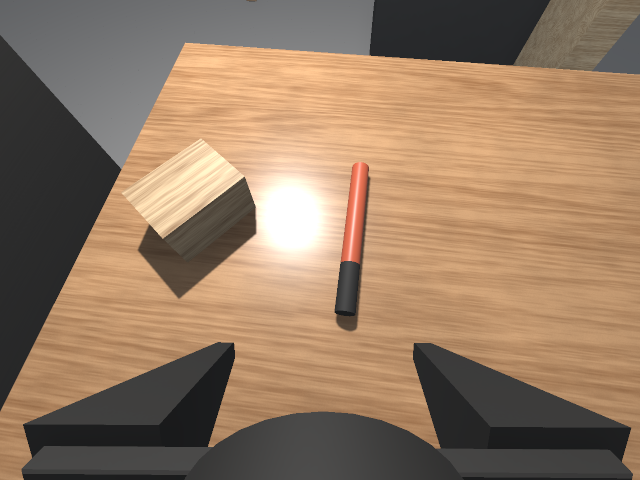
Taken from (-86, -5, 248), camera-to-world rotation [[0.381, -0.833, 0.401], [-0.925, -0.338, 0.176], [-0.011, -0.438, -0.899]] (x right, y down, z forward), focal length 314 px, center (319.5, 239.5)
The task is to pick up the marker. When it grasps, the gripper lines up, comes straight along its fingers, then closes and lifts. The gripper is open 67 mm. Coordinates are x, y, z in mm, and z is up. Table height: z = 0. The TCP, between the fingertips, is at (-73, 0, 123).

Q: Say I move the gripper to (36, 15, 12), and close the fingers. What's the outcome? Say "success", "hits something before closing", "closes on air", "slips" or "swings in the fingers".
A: success

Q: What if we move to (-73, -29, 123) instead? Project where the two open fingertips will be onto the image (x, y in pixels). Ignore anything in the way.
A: (305, 381) and (492, 382)

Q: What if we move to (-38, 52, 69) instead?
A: (210, 270) and (321, 270)

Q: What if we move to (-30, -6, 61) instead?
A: (304, 296) and (415, 296)

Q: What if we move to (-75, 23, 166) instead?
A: (113, 303) and (367, 304)

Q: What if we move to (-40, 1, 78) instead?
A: (283, 300) and (405, 300)

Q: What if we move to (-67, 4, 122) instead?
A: (235, 331) and (407, 332)
